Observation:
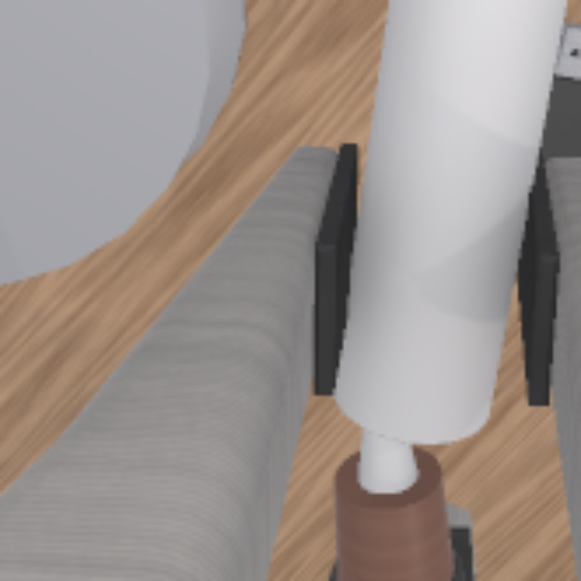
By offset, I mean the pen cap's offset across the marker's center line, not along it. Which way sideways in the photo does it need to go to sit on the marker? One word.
left
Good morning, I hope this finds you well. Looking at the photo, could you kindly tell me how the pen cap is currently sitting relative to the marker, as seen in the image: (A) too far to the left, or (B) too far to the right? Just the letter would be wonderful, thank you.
B
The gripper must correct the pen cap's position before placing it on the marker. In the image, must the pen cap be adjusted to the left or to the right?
To the left
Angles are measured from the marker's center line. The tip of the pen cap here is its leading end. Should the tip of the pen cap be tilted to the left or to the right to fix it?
The tip should be tilted to the right.
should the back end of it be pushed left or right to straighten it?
left
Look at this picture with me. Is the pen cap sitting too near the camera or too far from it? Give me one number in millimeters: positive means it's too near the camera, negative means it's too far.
+3 mm
